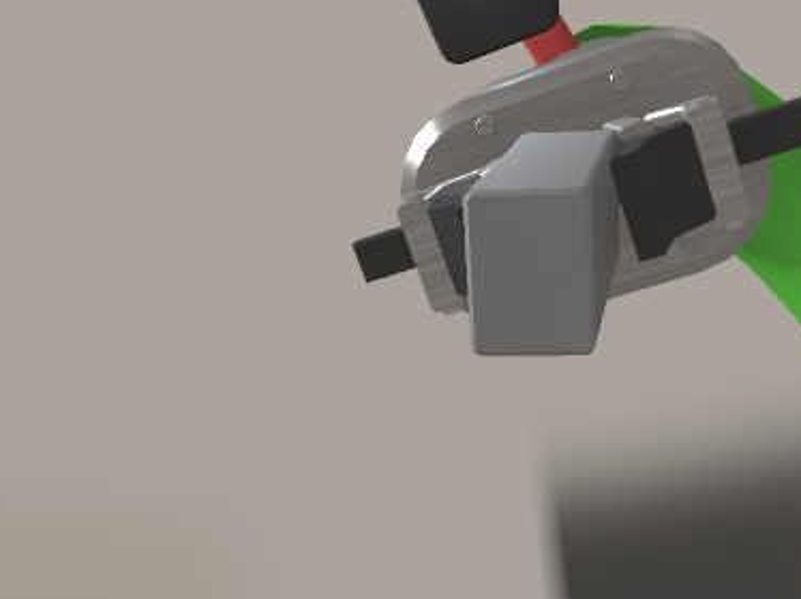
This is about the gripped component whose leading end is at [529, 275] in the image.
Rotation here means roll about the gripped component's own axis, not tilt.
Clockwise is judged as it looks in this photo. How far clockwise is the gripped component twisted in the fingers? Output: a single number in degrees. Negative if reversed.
16
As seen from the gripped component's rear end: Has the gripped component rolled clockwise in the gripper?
no
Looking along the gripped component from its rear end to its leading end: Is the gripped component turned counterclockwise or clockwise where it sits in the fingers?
counterclockwise
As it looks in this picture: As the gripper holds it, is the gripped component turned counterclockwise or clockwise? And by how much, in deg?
16 degrees clockwise
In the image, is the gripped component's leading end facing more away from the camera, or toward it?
toward
